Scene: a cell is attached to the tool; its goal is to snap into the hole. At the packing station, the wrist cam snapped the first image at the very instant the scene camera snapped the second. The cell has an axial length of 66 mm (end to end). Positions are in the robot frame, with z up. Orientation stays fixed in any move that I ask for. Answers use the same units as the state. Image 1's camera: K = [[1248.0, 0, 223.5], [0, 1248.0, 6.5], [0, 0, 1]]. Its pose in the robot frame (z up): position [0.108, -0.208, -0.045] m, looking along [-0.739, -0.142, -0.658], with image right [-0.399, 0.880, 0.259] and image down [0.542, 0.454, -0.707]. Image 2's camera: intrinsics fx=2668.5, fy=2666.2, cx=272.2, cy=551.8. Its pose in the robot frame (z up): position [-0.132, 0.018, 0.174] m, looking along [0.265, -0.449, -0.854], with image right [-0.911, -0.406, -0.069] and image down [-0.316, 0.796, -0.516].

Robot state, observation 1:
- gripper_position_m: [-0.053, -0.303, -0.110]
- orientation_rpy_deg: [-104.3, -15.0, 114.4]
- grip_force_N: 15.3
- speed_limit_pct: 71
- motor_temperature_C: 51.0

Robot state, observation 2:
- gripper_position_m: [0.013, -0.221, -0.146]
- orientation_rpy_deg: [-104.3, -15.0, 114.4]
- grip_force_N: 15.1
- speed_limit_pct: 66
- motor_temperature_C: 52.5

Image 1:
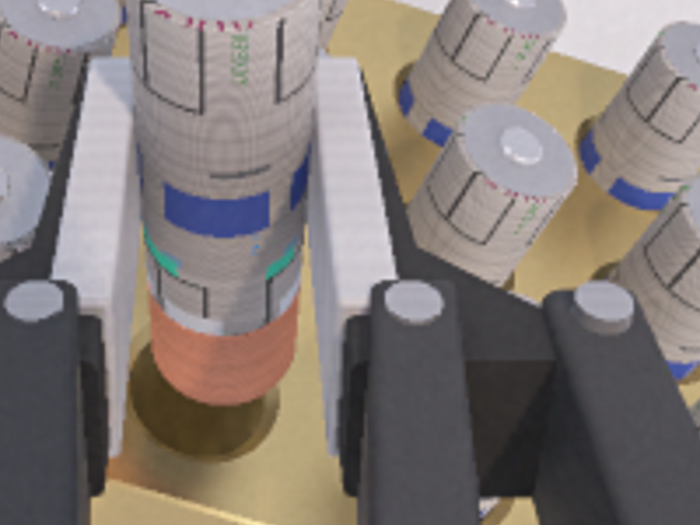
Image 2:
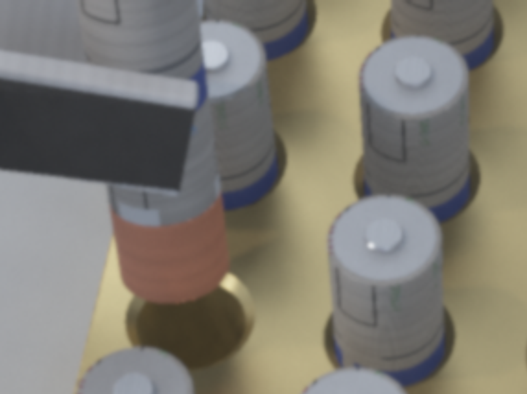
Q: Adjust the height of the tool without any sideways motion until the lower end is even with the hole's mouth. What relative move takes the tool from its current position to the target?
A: [0.000, 0.000, -0.013]
